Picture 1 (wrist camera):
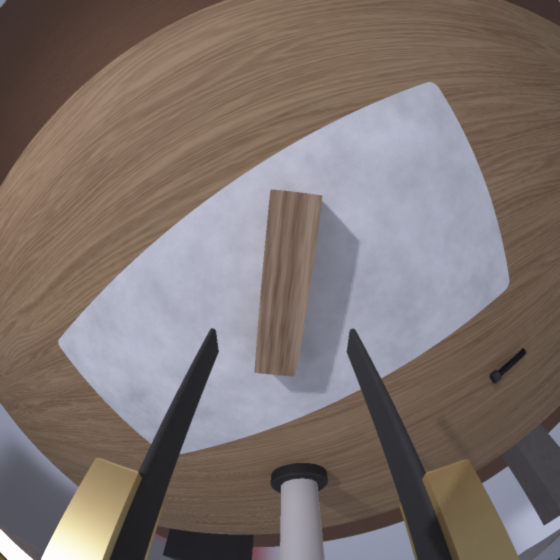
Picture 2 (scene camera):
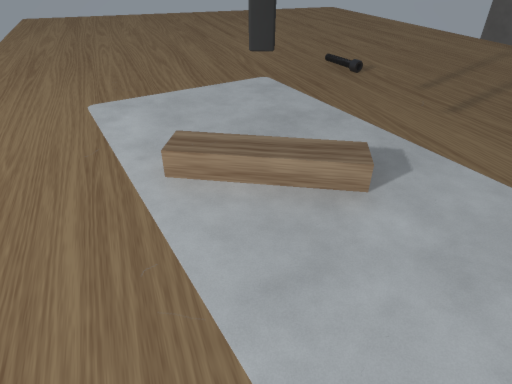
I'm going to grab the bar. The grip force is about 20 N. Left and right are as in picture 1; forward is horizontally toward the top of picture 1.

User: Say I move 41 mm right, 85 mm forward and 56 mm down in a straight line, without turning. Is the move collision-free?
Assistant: Yes.
